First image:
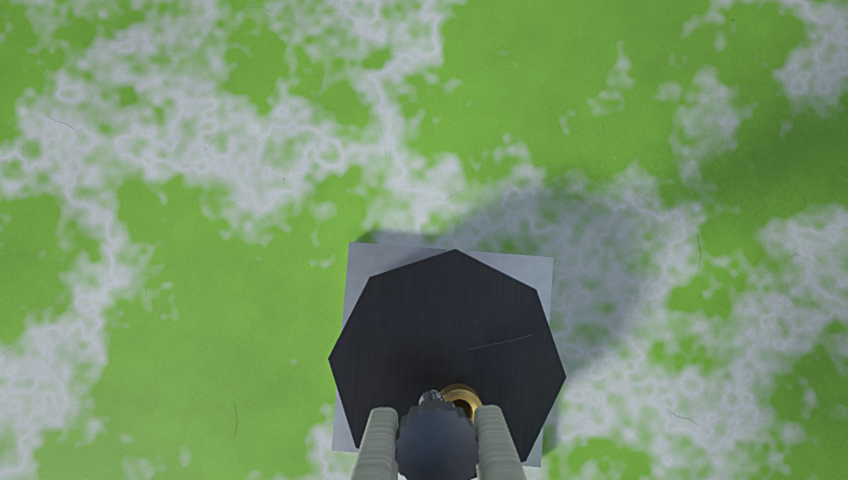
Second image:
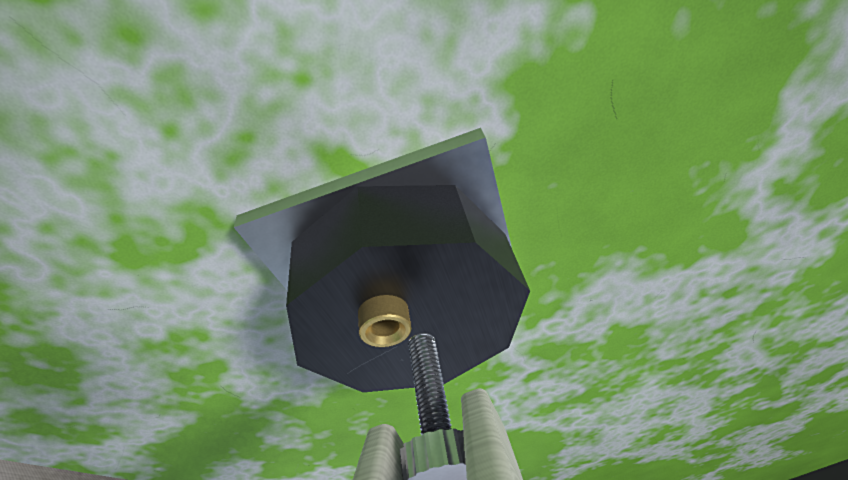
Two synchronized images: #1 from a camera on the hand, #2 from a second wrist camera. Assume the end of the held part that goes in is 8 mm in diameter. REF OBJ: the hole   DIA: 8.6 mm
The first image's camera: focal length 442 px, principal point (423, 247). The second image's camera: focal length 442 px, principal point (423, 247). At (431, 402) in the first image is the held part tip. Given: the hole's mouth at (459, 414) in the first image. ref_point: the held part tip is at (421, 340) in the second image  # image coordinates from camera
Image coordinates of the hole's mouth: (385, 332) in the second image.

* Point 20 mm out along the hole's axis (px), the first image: (465, 438)
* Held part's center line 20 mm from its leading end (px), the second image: (432, 405)
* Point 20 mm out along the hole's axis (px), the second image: (392, 395)
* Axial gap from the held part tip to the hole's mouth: 3.7 mm
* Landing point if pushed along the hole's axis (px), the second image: (419, 330)
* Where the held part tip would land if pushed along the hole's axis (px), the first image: (431, 399)
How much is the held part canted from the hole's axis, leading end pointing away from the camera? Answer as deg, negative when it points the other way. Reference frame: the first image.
0
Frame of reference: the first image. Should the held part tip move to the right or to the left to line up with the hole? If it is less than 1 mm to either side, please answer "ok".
Right
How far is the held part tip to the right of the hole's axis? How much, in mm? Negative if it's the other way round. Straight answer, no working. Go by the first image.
-8.1
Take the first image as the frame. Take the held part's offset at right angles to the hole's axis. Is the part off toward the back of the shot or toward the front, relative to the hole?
Toward the front
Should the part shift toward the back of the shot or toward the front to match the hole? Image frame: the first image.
Toward the back
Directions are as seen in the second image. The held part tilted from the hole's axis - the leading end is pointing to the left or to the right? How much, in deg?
Right, 1 degree
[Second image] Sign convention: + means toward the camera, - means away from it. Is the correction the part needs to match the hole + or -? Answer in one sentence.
The correction is +.
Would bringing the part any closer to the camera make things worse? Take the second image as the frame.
No
